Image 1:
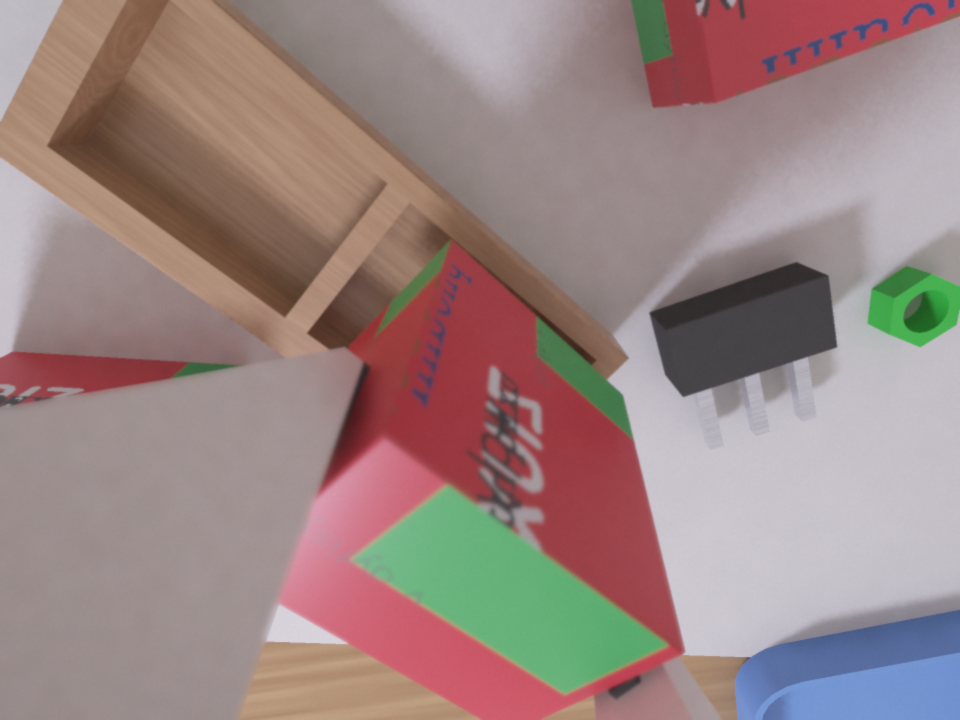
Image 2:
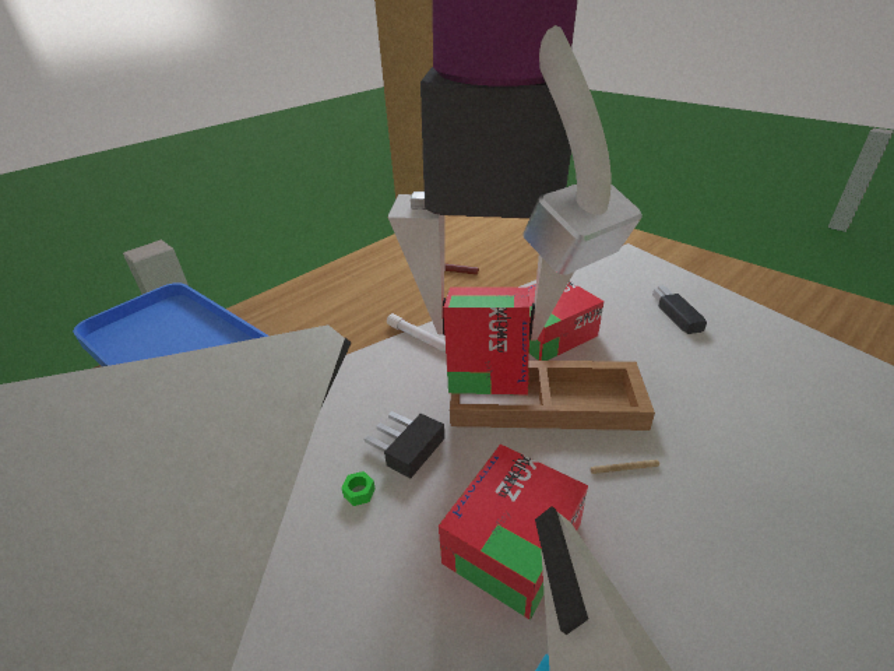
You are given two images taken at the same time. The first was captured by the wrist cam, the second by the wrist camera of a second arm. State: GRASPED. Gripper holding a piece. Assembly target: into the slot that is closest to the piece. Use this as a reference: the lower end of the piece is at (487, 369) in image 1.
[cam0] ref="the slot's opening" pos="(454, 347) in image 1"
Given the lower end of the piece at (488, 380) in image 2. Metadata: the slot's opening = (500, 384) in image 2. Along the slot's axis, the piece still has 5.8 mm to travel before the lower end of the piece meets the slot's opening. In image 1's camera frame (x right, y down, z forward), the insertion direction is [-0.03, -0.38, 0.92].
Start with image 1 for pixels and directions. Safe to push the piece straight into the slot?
No. Swing the piece's rear end 6 degrees right and 9 degrees to the near side, pivoting on its leading end. Roll it 3 degrees counterclockwise, as seen from its rear end. Shift the piece 7 mm left and 3 mm to the near side. Then push it straight in.
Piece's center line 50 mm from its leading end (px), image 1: (465, 557)
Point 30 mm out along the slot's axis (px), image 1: (451, 409)
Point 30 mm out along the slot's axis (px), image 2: (501, 349)
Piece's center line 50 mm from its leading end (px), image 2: (487, 310)
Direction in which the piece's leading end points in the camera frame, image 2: [0.05, 0.90, 0.44]
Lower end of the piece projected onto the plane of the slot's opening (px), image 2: (488, 387)
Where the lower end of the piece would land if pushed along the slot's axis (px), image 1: (486, 358)
